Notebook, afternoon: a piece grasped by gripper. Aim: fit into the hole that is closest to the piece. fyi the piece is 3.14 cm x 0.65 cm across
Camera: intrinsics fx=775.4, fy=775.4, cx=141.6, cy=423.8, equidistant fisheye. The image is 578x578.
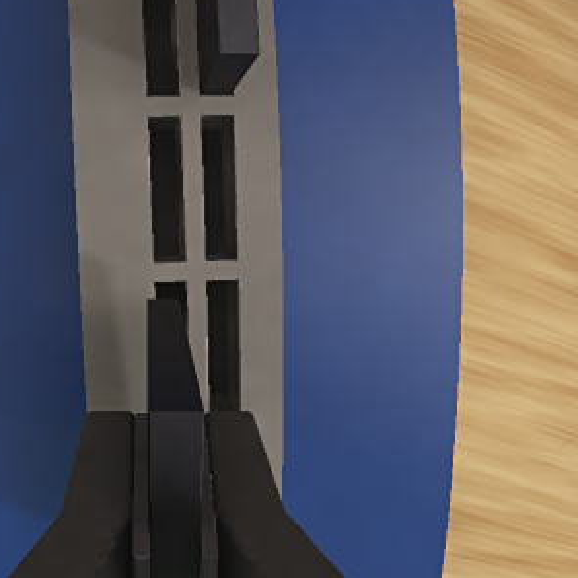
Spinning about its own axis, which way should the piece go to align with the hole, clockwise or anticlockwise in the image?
It should go anticlockwise.
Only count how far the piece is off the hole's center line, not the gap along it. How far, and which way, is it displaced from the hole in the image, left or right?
2.4 mm left
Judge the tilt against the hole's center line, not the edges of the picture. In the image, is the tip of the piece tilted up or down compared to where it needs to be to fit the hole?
up
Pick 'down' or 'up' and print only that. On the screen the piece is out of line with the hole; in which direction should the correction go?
up
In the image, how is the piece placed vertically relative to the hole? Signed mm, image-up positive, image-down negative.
-2.5 mm
